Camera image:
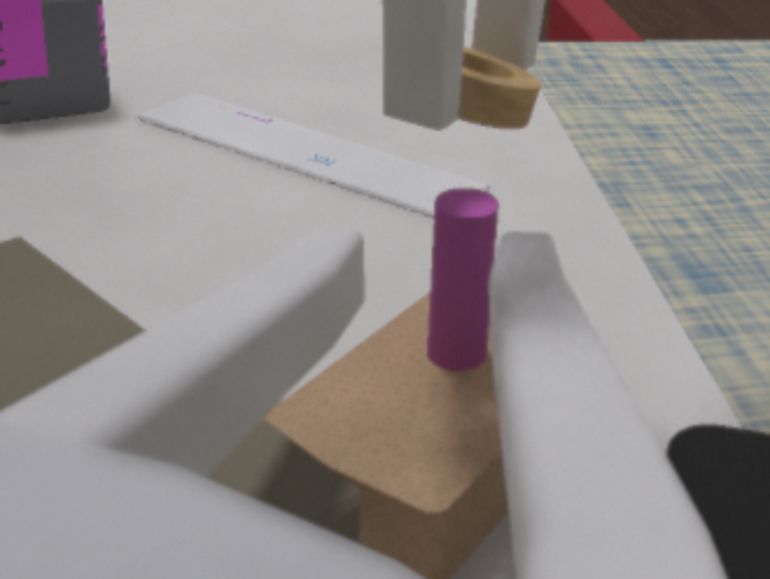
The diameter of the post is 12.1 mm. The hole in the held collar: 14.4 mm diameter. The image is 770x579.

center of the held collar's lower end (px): (462, 103)
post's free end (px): (466, 202)
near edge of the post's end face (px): (466, 217)
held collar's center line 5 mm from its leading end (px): (470, 78)
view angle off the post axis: 62.4 degrees
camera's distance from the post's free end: 21.7 cm
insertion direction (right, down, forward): [-0.11, 0.90, 0.43]
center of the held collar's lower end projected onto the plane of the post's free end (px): (456, 200)
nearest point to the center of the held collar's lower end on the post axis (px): (473, 105)
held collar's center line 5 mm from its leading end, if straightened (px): (464, 78)
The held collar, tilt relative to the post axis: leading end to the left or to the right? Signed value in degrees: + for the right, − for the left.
-13.5
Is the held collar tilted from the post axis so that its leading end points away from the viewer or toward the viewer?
toward
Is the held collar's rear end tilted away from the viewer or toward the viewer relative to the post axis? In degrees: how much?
away, 9.1 degrees
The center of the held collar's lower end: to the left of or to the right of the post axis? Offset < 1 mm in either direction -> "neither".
left
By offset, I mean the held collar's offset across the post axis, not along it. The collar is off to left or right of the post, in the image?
Left
